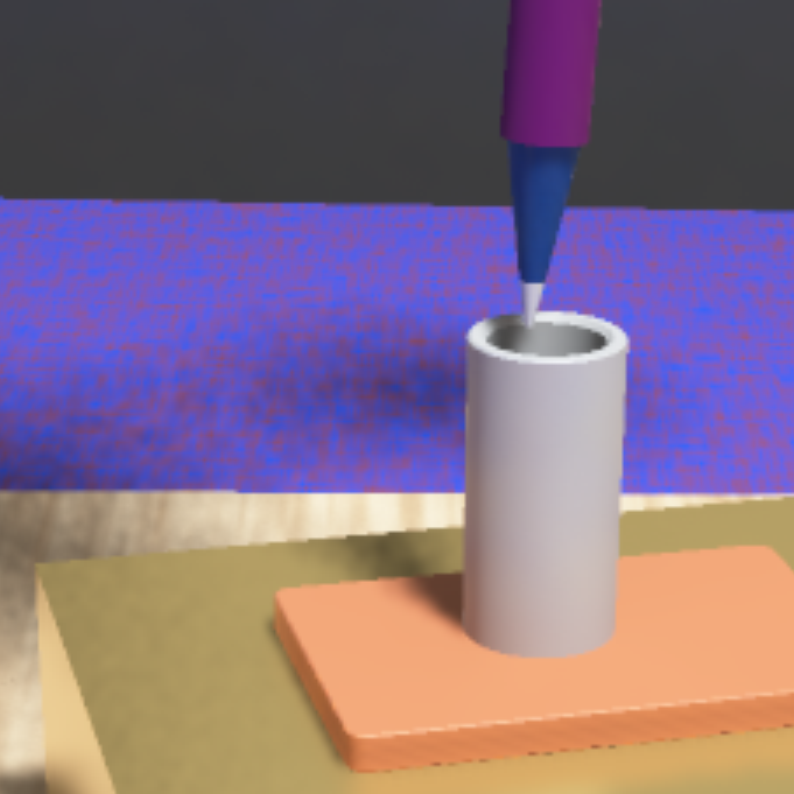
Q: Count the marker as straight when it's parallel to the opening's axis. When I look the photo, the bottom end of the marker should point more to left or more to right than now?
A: right

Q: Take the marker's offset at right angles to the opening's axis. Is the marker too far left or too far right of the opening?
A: left

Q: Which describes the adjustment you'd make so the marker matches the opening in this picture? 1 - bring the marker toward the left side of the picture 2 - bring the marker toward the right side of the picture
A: 2

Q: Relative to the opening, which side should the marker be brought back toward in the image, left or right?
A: Right
